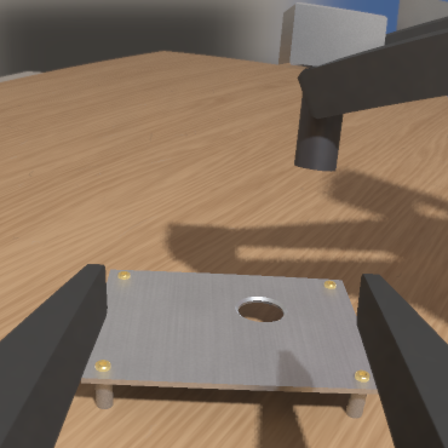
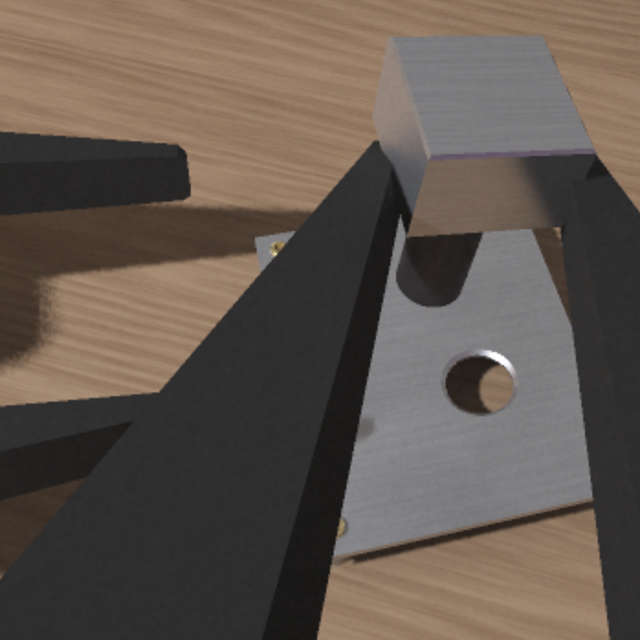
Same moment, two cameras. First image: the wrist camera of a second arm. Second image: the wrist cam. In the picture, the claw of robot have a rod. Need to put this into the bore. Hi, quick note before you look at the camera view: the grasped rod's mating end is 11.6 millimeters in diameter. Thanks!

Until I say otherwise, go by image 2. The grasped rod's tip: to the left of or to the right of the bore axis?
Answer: left

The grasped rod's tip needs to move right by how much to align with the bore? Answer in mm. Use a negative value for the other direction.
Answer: +11.3

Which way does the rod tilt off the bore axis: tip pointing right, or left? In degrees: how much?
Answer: left, 10°

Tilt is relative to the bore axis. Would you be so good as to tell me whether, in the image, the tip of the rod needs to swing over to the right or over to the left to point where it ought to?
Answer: It needs to swing 10° over to the right.

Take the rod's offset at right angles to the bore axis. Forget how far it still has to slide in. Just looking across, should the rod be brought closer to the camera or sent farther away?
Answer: farther away
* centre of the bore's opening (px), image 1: (261, 309)
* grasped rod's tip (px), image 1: (314, 167)
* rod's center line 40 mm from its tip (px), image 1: (331, 24)
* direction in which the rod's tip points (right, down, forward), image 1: [-0.09, 0.92, 0.39]
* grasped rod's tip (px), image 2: (429, 279)
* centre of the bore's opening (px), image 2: (479, 381)
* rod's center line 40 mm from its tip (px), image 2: (485, 108)
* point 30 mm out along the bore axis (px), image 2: (489, 302)
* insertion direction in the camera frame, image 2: [-0.02, 0.62, 0.78]
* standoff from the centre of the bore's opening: 53.3 mm
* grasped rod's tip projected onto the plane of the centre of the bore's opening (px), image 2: (423, 430)
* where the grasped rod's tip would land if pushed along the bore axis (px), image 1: (293, 333)

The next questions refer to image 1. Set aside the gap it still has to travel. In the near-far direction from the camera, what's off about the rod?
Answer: It's too near the camera.

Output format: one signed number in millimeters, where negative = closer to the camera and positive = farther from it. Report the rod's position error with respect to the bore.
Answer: -13.4
